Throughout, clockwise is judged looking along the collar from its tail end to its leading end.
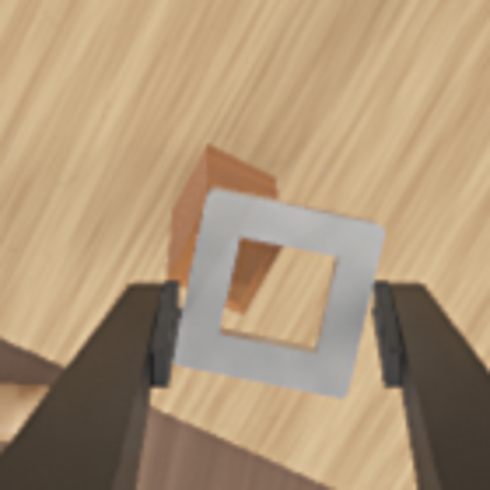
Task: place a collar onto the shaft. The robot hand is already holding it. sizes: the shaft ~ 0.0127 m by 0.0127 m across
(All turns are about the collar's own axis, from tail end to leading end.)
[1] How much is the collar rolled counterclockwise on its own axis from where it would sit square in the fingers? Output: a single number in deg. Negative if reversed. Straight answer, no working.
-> -12
